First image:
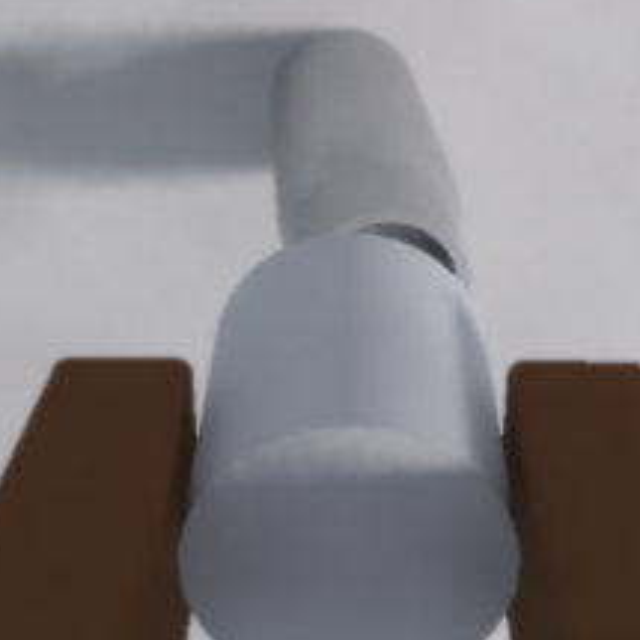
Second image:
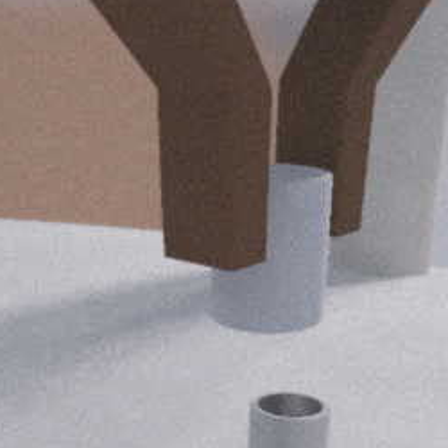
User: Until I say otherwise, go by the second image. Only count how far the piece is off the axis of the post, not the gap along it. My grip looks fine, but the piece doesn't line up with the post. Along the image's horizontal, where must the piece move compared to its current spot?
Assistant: To the right of it.
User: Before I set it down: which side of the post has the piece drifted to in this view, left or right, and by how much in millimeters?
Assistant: Left, 5.7 millimeters
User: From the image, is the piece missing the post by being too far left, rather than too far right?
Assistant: Yes
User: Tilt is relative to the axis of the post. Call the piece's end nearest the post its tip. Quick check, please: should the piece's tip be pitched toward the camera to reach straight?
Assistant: Yes
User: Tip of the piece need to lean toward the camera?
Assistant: Yes
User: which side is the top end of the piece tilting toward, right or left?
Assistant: left
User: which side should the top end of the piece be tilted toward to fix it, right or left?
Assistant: right
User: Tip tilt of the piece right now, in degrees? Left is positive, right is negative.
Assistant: -1.6°
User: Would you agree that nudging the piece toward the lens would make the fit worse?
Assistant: Yes
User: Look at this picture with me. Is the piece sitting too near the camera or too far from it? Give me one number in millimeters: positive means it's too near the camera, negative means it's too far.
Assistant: +2.1 mm
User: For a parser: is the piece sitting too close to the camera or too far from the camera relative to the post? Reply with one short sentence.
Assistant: It is too close to the camera.
